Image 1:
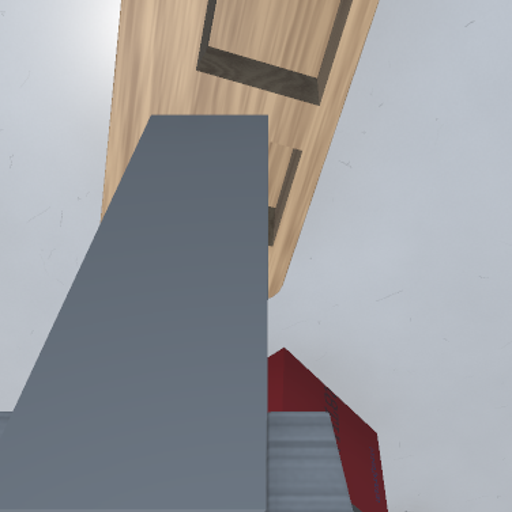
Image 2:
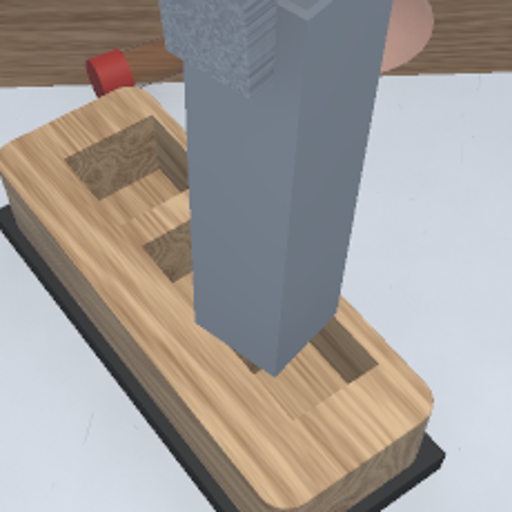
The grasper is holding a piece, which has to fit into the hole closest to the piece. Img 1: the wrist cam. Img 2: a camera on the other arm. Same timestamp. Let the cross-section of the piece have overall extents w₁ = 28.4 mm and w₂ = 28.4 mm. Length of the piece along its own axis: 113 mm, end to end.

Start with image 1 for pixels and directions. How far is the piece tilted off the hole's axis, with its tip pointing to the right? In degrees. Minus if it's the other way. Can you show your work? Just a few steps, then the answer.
Tip at (213,168)
50 mm back along its center line: (194,274)
If it were straight, that would be at (183,272)
The difference has a component of 10.8 px to the right
At about 5.26 px/mm, that's 10.8 / 5.26 = 2.1 mm
Its tail end leans asin(2.1 / 50) = 2° that way, so its tip points to the left
Answer: -2
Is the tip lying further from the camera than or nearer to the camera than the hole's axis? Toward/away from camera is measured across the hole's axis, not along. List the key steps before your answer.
Image 1: tip at (213,168), hole at (234,187)
Image 2: tip at (266,319), hole at (303,354)
Let g be the gap along the axis, d the offset away from image 1's camera, and s the offset to the right in image 1
s ≈ -6.7 mm
In image 1 it looks -3.4 mm out along the axis: 0.42 g + 0.91 d + 0.04 s = -3.4
In image 2 it looks 8.9 mm out along the axis: 0.53 g - 0.64 d + 0.56 s = 8.9
Solving: g = 12.7 mm, d = -9.3 mm
Answer: Nearer
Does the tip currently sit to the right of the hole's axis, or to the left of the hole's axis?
Left
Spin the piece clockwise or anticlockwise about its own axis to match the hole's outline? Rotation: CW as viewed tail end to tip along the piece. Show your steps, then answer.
Across its tip, its midline runs from (162,168) to (264,168)
Matched to the hole, that would run from (162,156) to (262,181)
So it's rolled about 15° anticlockwise
Answer: Clockwise
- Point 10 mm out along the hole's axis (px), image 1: (231,203)
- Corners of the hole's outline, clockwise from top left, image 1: (190,119), (302,150), (272,246), (171,221)
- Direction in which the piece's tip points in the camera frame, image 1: [0.00, -0.63, 0.78]
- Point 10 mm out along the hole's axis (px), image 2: (304,335)
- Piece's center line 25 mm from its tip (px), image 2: (270,262)
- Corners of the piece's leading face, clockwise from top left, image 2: (199,324), (258,267), (331,315), (274,375)
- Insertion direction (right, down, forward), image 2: [-0.01, 0.49, 0.87]
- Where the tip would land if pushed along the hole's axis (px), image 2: (265,343)
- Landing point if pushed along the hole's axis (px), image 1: (218,150)
